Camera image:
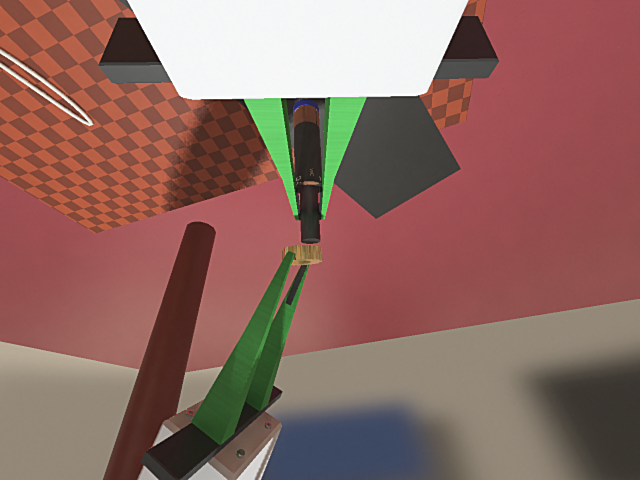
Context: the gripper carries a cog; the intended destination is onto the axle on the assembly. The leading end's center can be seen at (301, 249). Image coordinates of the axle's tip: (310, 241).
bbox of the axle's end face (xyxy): [301, 238, 320, 243]
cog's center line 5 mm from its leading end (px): (302, 256)
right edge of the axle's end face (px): (320, 240)
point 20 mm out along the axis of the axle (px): (311, 270)
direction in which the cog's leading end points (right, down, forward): [-0.06, -0.97, 0.24]
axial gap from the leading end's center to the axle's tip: 2.4 mm
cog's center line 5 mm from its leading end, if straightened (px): (301, 255)
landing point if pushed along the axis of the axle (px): (301, 245)
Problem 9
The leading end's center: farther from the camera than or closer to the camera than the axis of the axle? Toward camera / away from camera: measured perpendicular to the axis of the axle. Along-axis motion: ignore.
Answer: farther
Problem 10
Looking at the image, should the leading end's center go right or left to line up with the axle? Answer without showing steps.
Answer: right
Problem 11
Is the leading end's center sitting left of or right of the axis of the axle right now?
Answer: left
